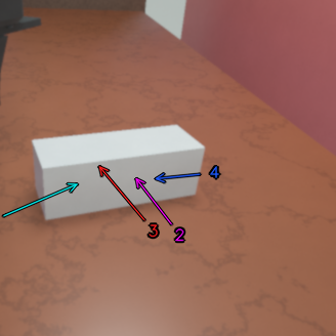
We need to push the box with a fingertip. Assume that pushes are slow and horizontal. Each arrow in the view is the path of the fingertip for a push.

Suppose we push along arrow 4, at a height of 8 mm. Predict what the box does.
It slides along with almost no turn.
